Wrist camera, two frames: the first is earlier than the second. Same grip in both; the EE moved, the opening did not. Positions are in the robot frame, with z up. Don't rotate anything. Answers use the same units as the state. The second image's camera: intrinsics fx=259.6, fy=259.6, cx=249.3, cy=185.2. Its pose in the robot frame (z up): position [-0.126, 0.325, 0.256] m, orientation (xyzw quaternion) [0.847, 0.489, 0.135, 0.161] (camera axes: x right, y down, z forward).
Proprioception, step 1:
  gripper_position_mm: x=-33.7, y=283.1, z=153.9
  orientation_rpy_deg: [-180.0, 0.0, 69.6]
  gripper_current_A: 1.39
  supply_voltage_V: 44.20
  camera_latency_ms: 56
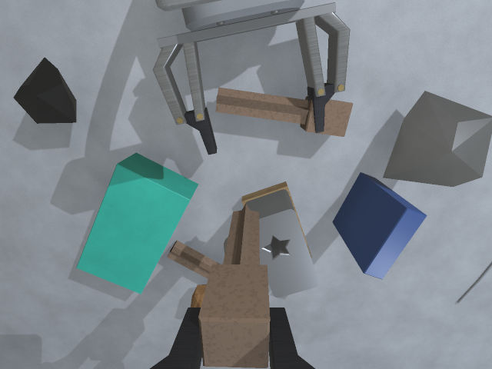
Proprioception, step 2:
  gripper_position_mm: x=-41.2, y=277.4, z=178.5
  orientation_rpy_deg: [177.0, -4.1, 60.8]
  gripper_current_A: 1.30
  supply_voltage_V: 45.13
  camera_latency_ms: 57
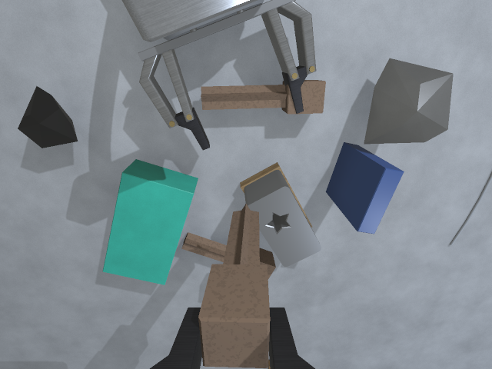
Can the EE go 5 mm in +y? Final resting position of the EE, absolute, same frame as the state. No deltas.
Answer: x=-41.2, y=282.4, z=178.5

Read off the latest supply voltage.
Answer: 45.13 V
